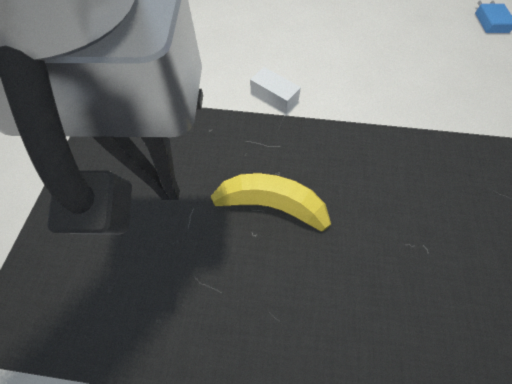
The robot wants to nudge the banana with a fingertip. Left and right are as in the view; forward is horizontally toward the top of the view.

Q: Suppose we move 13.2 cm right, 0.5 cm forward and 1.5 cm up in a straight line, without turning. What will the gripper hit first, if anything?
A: The banana
